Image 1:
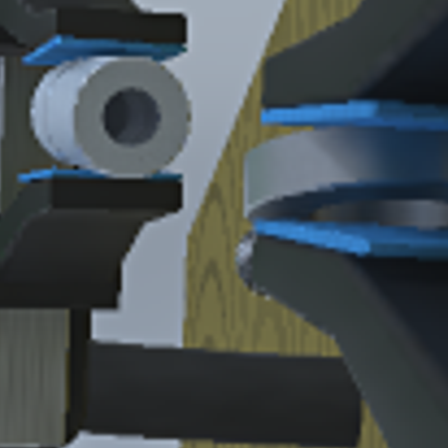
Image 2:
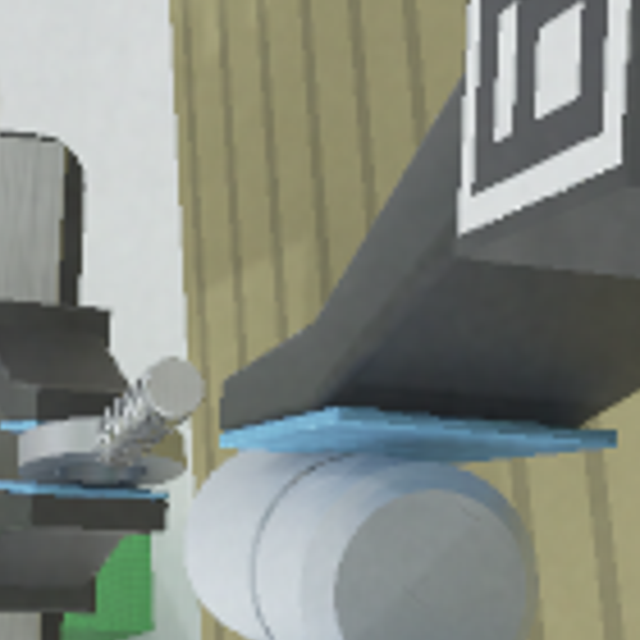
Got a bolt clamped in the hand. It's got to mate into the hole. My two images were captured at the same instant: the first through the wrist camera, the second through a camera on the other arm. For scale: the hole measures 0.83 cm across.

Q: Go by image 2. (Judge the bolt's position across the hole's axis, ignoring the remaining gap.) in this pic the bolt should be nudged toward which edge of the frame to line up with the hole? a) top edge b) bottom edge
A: b

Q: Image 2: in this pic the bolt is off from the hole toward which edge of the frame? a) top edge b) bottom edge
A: a

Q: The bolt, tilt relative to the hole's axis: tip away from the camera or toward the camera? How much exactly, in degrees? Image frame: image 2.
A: Away, 1°

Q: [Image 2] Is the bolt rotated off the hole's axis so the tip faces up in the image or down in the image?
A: Up

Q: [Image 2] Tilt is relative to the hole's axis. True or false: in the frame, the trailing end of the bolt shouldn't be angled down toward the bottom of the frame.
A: True

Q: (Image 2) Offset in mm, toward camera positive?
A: -1.6 mm

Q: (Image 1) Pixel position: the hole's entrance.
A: (131, 117)

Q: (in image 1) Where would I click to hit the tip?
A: (270, 261)

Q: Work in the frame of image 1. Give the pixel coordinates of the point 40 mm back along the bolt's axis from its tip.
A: (403, 177)

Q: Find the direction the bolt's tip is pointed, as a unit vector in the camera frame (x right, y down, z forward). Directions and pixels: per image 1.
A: [-0.24, 0.29, 0.93]

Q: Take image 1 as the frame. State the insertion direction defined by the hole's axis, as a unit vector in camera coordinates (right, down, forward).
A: [-0.28, 0.00, 0.96]

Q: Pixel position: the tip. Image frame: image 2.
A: (175, 386)

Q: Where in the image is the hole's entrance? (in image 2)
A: (278, 541)

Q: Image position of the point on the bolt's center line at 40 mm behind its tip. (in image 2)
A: (94, 461)

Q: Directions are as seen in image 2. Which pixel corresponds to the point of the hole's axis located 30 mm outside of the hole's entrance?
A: (195, 514)

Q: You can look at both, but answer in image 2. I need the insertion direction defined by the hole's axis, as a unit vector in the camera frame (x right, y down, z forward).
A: [0.24, 0.05, -0.97]

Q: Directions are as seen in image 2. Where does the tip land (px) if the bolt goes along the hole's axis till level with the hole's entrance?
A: (321, 389)

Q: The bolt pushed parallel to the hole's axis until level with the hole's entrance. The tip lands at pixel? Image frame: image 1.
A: (145, 215)

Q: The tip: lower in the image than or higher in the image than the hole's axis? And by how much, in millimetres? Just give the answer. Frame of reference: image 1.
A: Lower, 13.9 mm

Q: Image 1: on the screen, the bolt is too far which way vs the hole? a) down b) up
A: a

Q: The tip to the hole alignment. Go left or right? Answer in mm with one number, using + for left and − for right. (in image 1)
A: 2.1
